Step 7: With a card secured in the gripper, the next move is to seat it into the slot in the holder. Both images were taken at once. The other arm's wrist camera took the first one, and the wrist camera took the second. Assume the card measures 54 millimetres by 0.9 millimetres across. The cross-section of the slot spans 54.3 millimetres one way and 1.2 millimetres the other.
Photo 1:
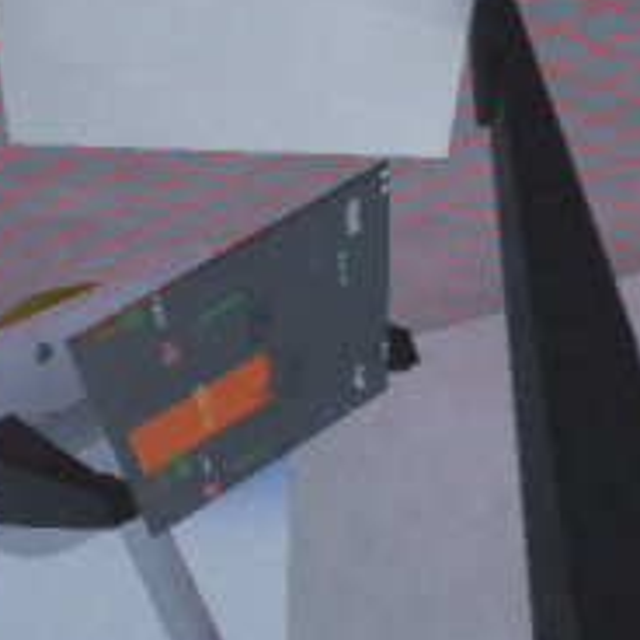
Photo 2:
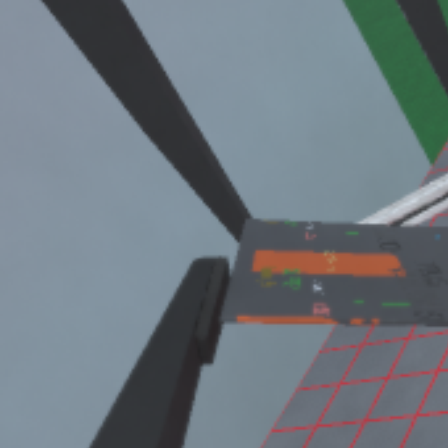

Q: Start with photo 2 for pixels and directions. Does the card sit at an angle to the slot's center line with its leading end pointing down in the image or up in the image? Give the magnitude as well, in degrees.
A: up, 6°

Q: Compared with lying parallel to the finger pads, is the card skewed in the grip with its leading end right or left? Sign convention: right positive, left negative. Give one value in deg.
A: -9

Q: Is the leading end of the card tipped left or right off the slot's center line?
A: left

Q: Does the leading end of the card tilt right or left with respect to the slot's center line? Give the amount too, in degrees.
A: left, 9°

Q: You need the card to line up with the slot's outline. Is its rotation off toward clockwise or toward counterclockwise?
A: It's off toward clockwise.

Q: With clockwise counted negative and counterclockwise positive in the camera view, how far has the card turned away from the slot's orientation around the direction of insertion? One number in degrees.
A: -32°

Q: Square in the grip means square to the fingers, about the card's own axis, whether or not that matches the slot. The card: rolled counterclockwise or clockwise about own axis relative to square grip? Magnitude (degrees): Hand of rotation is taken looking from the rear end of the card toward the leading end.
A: 0°

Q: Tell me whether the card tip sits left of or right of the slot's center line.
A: left

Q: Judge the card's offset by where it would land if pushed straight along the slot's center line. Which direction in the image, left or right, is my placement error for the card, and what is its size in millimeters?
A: Left, 0.9 mm

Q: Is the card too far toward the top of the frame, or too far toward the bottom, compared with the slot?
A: Too far toward the top
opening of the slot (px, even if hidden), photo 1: (232, 137)
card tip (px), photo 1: (234, 247)
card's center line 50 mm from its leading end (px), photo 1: (260, 386)
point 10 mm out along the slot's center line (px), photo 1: (232, 185)
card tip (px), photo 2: (370, 225)
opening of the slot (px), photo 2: (381, 232)
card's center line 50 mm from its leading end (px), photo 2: (393, 271)
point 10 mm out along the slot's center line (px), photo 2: (378, 235)
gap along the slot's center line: 20.2 mm
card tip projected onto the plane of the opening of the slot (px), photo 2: (376, 220)
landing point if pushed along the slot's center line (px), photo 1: (235, 154)
